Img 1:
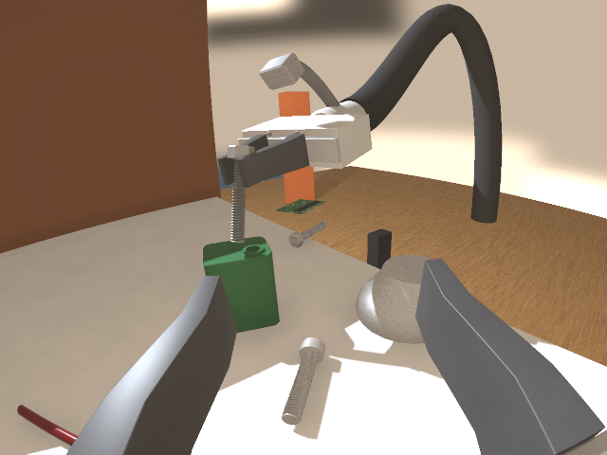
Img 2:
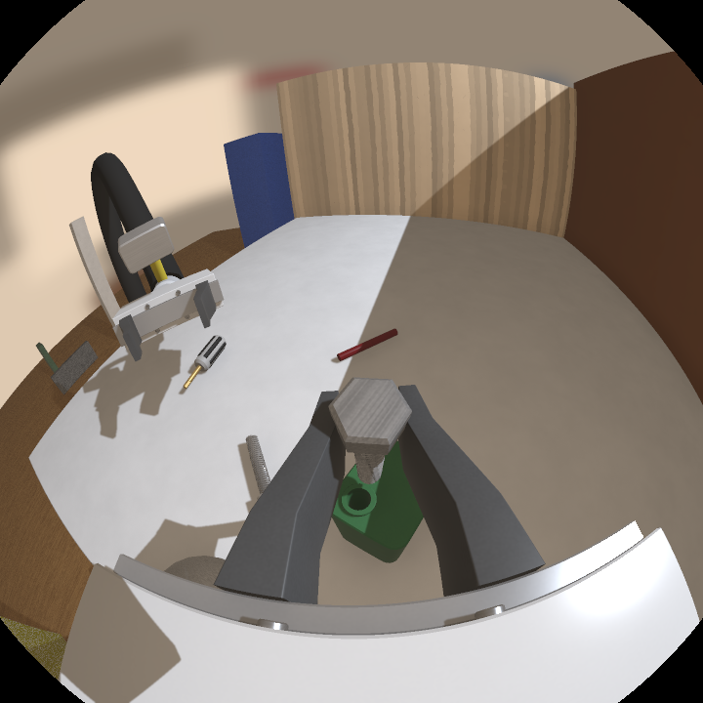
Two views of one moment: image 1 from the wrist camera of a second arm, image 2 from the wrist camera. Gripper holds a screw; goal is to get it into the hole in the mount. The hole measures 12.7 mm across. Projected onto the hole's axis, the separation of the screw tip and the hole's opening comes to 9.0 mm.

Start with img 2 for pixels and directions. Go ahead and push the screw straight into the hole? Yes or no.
No. Swing the screw's rear end 12° further from the camera, pivoting on its tip. Shift the screw 7 mm to the left and 10 mm nearer to the camera. Then slide it straight in.
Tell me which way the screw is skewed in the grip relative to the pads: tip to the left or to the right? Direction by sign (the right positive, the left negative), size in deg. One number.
-2
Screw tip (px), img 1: [237, 241]
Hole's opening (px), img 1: [253, 248]
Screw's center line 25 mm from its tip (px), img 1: [238, 211]
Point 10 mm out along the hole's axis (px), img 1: [252, 237]
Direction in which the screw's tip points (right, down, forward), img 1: [-0.06, 0.98, 0.16]
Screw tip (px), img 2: [369, 473]
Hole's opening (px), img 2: [358, 499]
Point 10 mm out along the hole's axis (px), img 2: [357, 492]
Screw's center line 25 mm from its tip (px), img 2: [369, 460]
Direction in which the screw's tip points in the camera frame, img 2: [0.06, 0.61, 0.79]
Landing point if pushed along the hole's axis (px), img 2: [369, 480]
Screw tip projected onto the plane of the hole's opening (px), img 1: [239, 251]
